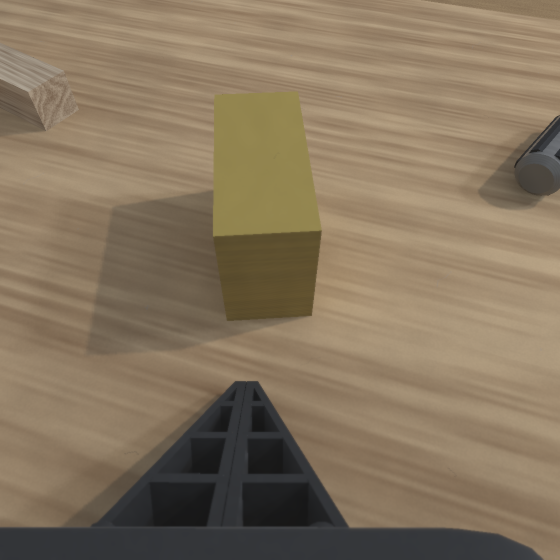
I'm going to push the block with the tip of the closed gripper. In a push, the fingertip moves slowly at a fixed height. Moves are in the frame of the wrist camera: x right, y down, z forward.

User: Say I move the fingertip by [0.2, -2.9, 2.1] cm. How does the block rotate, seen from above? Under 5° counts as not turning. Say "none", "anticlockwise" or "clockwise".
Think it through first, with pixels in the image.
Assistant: The push goes from [246, 388] to [256, 297].
In the image, it goes mostly up.
The center of mass is at [262, 204]. Projected to the push's height, it's at [263, 239].
The push's line passes through the center of mass.
Pushing up, through the center of mass, slides it with almost no turn.
Answer: none
